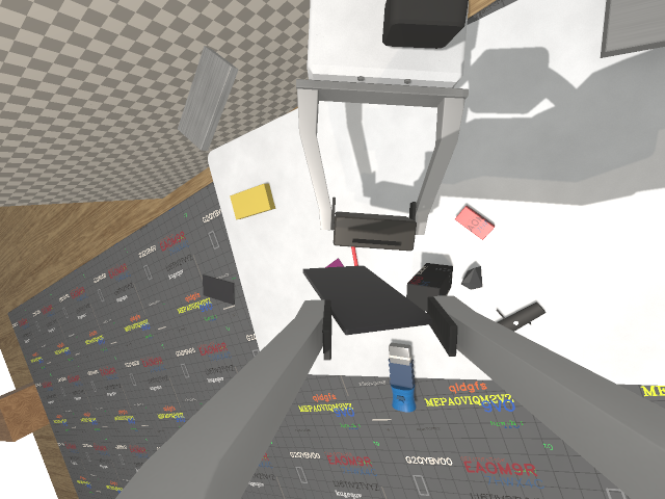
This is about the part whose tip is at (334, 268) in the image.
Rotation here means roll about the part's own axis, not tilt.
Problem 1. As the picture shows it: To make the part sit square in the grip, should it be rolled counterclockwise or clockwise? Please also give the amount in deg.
4.8° counterclockwise
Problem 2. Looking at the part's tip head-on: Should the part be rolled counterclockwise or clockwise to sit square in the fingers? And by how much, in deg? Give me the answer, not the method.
4.8° clockwise
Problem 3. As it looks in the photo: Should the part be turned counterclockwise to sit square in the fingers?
yes
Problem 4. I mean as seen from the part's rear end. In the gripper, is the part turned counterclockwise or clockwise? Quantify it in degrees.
4.8° clockwise
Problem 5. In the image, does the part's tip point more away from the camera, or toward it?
away
